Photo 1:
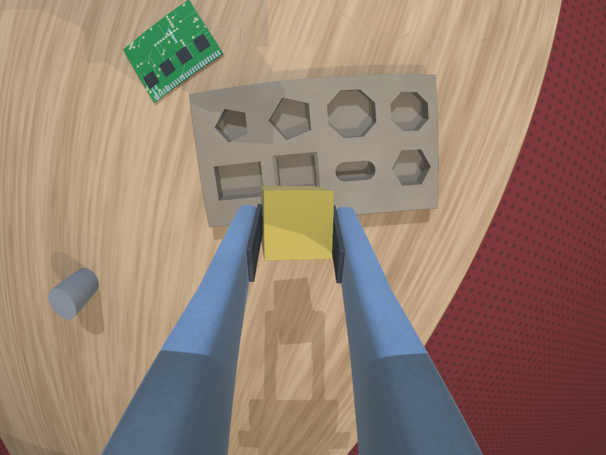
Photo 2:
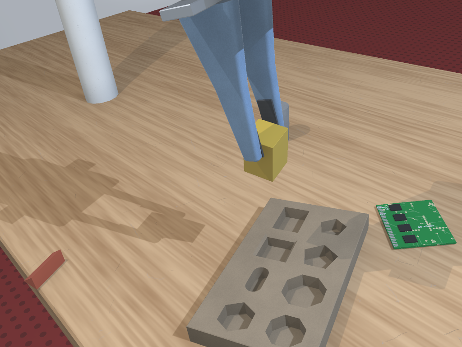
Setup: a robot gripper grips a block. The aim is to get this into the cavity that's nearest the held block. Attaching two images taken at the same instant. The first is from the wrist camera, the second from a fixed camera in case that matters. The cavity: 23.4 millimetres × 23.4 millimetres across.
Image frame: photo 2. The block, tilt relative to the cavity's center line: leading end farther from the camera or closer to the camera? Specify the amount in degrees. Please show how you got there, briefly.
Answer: If it were straight, the block would be seen about 58° from end-on
It's seen about 46° from end-on
Its back end leans 58 - 46 = 12° closer to the camera, so its leading end points farther from the camera
=> 12 deg farther

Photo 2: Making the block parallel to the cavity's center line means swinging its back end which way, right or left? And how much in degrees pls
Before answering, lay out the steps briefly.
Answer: Leading end at [265, 166]
30 mm back along its center line: [265, 134]
If it were straight, that would be at [261, 128]
The difference has a component of 3.1 px right
At about 1.51 px/mm, that's 3.1 / 1.51 = 2.1 mm
Its back end leans asin(2.1 / 30) = 4° that way, so its leading end points left
=> 4 deg left

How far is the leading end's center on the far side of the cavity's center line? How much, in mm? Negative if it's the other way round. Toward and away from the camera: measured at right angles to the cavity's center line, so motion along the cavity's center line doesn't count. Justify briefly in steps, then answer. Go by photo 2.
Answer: Leading end at [265, 166], cavity at [275, 247]
Gap along the axis ≈ 72.7 mm
Pushed straight in, it lands at [274, 245]
Its miss has a component of 2.0 px farther from the camera
Scale that way ≈ 0.85 px/mm
Offset = 2.0 / 0.85 = 2.4 mm
=> 2.4

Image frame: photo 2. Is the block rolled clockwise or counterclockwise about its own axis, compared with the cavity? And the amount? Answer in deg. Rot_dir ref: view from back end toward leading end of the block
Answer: 7 deg clockwise
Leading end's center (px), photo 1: [288, 213]
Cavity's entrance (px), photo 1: [296, 175]
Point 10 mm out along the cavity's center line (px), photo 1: [296, 179]
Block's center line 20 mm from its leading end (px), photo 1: [294, 220]
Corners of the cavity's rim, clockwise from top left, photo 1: [275, 158], [314, 155], [317, 192], [280, 195]
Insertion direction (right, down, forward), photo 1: [0.01, -0.34, 0.94]
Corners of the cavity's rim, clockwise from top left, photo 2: [267, 235], [294, 240], [284, 260], [255, 253]
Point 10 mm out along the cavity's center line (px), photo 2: [274, 237]
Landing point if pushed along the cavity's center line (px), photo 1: [294, 178]

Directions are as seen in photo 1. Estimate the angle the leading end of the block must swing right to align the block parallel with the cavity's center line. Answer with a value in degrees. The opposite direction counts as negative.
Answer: 9

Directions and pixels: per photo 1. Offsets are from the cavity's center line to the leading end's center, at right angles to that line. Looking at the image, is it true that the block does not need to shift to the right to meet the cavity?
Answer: No

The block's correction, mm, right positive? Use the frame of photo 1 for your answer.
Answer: 1.7 mm
